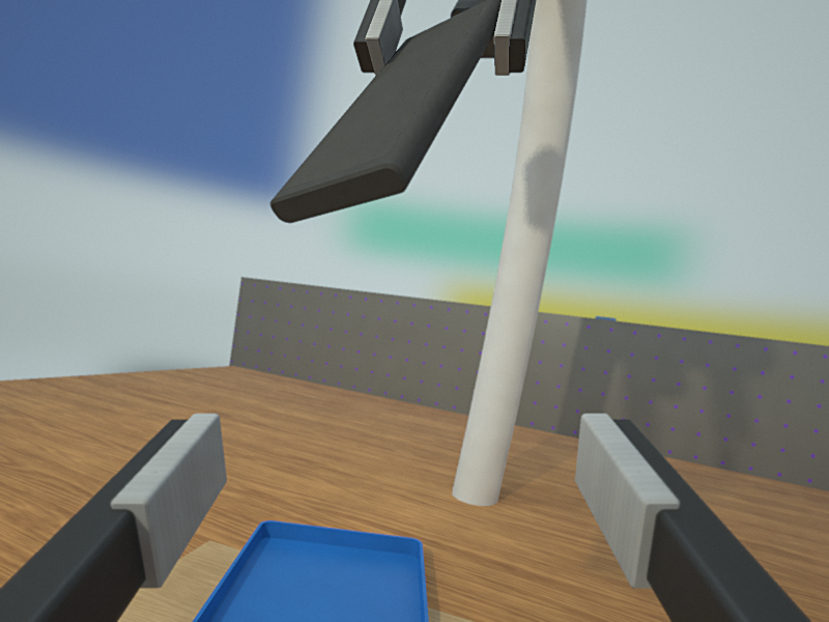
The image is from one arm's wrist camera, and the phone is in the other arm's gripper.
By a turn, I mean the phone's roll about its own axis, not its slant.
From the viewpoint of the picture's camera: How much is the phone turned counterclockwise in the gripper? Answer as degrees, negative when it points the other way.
22.2
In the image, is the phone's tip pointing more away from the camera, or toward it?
Toward
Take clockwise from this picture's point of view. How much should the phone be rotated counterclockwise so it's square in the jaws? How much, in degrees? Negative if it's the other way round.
-22.2
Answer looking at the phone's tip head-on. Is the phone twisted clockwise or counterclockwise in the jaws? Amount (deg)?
Counterclockwise, 22.2°
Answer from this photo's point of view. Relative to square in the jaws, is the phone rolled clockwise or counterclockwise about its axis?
Counterclockwise
